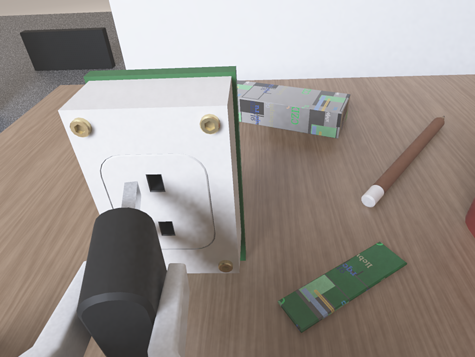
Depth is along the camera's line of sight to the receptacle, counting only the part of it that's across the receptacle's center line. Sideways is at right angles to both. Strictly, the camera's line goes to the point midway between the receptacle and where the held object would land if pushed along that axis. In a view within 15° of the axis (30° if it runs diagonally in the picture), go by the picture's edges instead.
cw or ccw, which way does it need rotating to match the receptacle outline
ccw

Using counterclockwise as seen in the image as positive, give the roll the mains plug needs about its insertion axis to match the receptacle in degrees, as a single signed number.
2

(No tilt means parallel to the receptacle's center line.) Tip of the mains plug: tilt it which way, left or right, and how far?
12° to the right

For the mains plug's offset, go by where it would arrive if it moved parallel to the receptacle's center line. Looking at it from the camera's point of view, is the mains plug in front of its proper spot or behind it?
front

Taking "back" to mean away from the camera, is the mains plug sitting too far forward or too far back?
too far forward

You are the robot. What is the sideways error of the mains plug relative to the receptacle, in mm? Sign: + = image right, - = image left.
-6.6 mm

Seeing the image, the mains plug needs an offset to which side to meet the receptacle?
The right

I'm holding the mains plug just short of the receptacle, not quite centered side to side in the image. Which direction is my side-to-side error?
Leftward.
